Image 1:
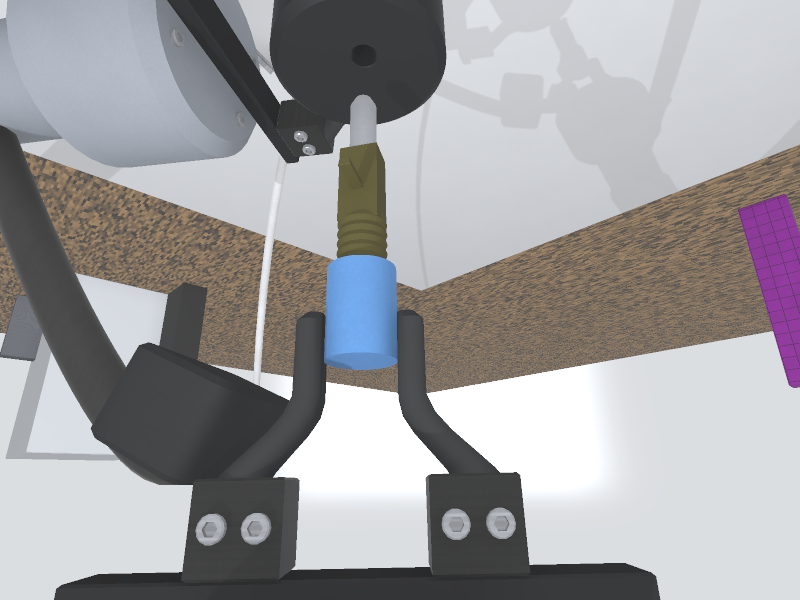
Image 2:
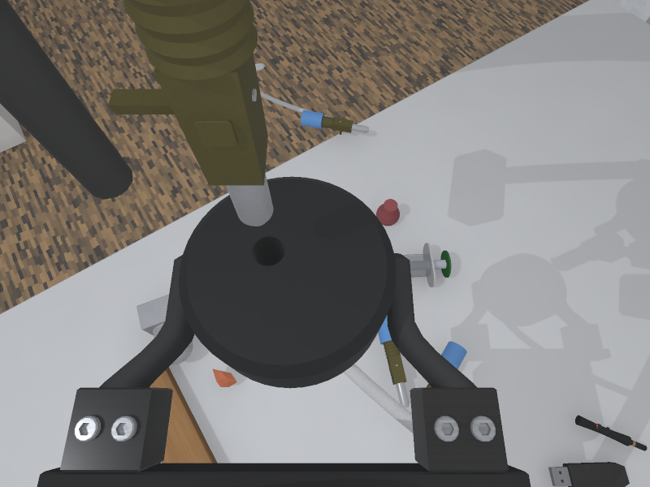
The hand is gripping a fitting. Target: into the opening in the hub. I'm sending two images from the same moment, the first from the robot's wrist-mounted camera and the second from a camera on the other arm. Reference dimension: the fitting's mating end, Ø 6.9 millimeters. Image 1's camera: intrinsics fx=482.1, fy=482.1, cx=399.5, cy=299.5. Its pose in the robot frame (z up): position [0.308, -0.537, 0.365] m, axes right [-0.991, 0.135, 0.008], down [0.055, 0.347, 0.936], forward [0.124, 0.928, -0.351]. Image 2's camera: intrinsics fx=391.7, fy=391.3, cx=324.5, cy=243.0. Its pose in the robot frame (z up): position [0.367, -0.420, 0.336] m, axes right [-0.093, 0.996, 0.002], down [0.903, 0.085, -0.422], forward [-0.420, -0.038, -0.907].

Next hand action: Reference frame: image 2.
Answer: It's lined up and straight, so push it straight in.
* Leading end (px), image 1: (363, 100)
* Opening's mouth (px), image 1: (363, 56)
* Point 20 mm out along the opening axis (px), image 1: (363, 112)
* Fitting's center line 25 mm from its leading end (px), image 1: (362, 179)
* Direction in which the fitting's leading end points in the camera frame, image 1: [-0.02, -0.93, 0.36]
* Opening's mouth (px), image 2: (268, 250)
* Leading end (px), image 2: (257, 216)
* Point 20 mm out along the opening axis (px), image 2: (254, 206)
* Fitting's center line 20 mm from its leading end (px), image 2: (236, 150)
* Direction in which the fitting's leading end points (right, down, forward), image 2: [0.00, 0.43, 0.90]
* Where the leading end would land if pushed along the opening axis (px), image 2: (268, 250)
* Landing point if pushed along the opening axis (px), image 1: (363, 55)
